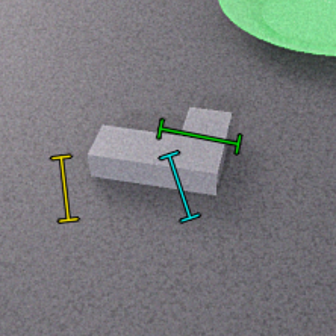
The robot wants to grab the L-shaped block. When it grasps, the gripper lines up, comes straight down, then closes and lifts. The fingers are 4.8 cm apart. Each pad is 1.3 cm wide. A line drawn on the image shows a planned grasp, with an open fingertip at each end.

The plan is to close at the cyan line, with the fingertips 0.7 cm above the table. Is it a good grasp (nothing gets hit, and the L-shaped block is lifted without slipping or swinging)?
No.
